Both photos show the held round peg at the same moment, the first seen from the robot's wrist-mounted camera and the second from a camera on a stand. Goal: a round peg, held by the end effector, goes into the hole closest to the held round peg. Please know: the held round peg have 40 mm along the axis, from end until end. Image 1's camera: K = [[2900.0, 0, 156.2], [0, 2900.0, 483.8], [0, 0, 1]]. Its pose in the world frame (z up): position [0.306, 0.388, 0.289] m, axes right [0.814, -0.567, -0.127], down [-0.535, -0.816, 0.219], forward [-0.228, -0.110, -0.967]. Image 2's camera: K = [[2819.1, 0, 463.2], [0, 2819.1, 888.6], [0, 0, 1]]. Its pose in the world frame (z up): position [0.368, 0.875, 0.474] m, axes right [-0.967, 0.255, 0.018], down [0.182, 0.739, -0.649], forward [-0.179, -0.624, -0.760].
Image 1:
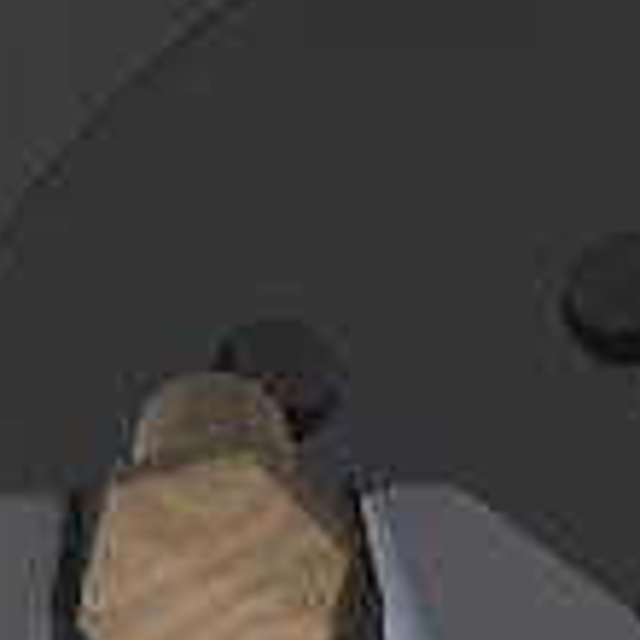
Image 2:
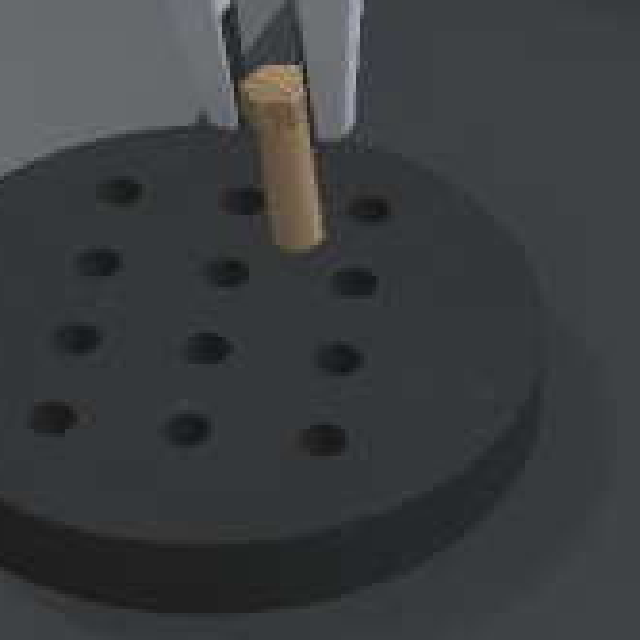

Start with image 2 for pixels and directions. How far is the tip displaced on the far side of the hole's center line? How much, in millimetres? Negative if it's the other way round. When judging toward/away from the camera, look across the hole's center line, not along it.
-6.6

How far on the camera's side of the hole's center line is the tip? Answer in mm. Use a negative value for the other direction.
6.6

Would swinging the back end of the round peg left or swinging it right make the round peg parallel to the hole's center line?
right

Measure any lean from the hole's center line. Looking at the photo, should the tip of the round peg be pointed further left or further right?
It should be pointed further left.

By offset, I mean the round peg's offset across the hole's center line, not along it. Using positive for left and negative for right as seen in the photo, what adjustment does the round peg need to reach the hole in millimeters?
-3.9 mm

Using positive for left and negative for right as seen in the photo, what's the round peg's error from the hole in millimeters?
+3.9 mm

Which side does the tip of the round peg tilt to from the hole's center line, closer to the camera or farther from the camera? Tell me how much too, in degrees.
3.0° closer

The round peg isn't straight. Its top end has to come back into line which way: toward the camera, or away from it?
toward

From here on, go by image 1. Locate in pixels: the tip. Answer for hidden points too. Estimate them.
(212, 441)

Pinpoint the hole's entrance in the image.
(275, 381)

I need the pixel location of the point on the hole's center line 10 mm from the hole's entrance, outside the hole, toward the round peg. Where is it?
(266, 402)

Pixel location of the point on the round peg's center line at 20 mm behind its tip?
(214, 508)

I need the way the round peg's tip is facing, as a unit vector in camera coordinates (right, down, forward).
[0.01, -0.23, 0.97]

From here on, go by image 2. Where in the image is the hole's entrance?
(322, 440)

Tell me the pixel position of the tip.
(300, 242)

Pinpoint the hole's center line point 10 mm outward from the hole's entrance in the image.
(321, 408)

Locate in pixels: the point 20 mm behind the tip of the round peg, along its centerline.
(288, 164)

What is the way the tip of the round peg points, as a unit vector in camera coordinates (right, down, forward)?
[0.09, 0.68, 0.73]

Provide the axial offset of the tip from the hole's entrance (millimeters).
63.4

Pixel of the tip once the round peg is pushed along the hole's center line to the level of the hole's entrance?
(306, 458)

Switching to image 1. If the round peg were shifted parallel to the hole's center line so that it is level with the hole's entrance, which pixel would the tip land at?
(287, 301)

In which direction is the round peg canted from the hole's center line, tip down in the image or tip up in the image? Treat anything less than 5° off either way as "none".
none
